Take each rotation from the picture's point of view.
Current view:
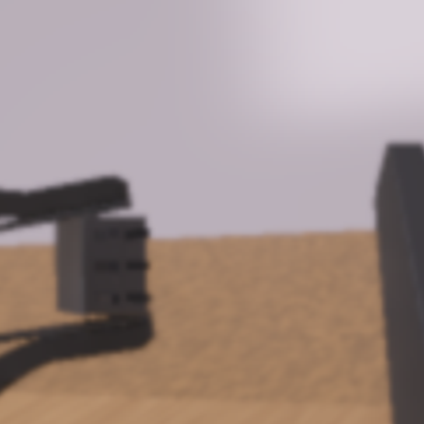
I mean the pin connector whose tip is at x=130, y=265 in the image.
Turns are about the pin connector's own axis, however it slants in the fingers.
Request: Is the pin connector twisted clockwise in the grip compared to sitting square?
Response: Yes

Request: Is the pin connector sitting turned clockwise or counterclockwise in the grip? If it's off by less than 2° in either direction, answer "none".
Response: Clockwise
